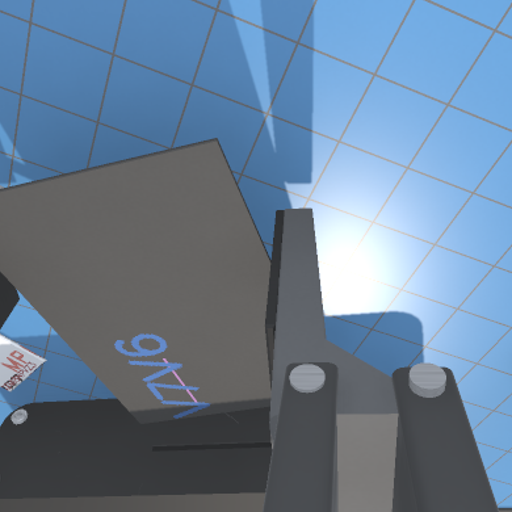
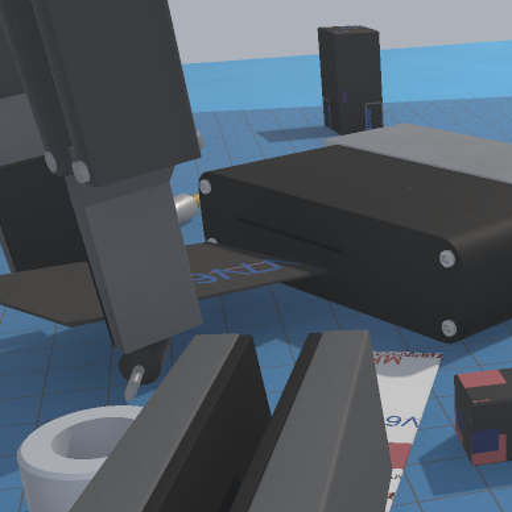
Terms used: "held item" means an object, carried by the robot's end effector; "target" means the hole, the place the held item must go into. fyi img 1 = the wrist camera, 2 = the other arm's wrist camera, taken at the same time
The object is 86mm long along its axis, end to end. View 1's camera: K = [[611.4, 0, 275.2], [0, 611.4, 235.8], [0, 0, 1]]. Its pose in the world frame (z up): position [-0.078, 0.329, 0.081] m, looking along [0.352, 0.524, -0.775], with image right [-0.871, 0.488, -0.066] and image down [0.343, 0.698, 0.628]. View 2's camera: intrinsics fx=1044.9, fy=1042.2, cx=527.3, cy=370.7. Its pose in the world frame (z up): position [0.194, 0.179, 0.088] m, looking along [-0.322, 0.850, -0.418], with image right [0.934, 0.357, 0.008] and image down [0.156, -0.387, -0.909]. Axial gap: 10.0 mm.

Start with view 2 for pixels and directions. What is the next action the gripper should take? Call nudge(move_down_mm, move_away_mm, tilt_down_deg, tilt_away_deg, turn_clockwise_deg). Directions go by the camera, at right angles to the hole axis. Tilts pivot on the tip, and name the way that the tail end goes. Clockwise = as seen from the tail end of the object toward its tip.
nudge(-4.8, 0.7, 4, 8, 2)
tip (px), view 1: [232, 410]
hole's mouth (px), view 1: [246, 444]
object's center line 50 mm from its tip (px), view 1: [156, 298]
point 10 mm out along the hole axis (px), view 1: [239, 423]
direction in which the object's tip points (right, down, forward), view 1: [0.28, 0.68, 0.68]
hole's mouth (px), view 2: [286, 234]
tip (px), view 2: [266, 256]
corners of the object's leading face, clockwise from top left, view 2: [211, 242], [325, 268], [325, 271], [211, 244]
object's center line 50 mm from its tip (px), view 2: [129, 281]
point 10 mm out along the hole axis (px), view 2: [260, 241]
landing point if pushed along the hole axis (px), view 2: [292, 248]
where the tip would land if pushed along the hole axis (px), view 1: [240, 431]
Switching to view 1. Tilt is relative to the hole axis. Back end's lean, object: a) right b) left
b
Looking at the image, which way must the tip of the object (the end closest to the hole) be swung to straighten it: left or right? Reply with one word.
left
